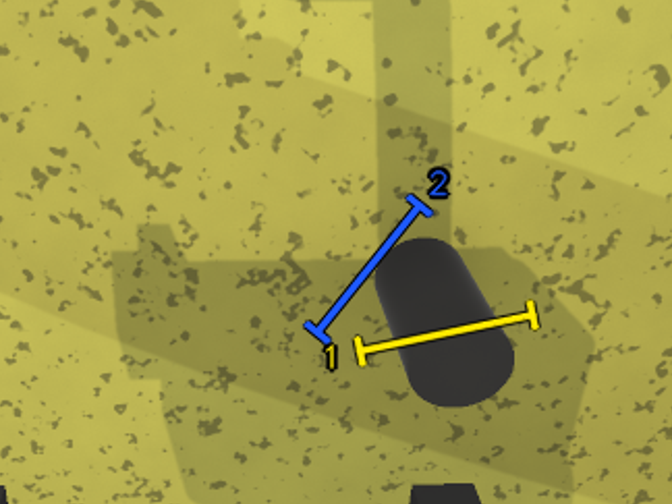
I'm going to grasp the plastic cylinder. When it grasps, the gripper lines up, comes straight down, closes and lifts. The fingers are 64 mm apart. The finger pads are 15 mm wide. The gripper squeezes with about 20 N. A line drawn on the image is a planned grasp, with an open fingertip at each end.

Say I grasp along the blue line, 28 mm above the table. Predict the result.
The fingers miss it, and close on air.
